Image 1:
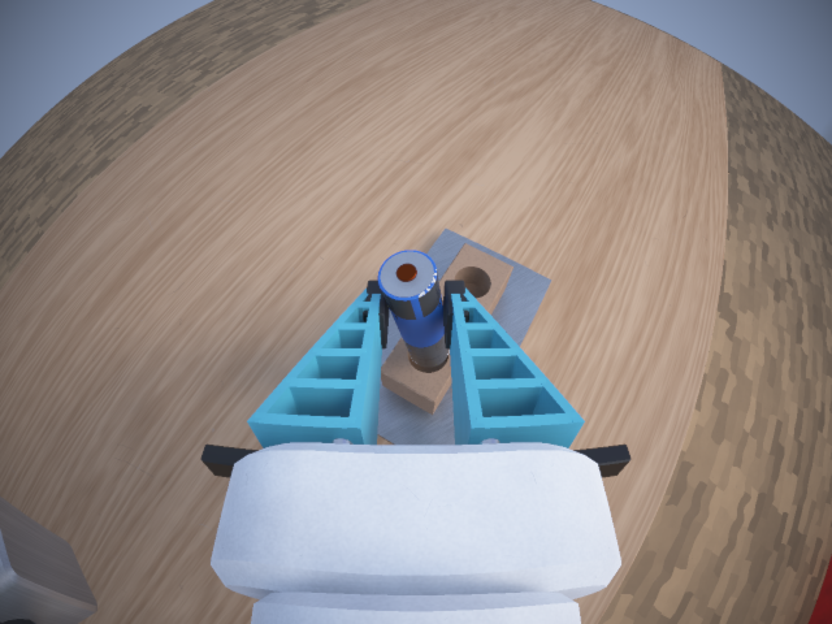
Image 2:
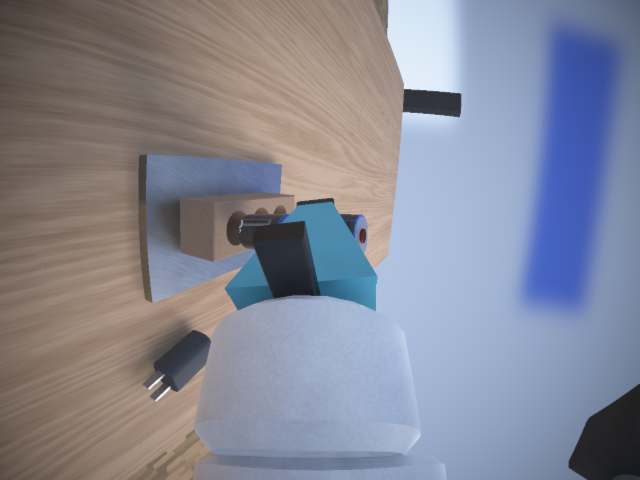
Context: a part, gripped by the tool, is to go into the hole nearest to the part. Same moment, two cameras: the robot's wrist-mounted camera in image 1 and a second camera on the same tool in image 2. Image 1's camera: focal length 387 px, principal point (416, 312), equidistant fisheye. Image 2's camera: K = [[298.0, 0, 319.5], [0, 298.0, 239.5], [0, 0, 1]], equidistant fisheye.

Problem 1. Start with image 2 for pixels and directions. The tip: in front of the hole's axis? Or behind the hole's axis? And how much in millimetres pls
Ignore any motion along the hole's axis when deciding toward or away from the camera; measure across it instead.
0 mm
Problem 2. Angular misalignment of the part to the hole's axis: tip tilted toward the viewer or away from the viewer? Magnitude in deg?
6 degrees away
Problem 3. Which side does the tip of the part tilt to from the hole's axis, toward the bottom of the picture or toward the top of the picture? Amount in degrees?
6 degrees down
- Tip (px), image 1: (429, 348)
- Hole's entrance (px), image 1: (428, 353)
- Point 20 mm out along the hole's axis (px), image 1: (429, 338)
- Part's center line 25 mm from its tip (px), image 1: (423, 327)
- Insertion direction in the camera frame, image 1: [0.00, 0.45, 0.89]
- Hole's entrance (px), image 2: (237, 228)
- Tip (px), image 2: (249, 231)
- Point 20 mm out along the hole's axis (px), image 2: (264, 232)
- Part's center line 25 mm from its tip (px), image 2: (284, 232)
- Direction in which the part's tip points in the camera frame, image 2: [-0.89, -0.04, 0.45]
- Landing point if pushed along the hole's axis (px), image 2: (237, 229)
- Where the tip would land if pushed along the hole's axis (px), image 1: (428, 354)
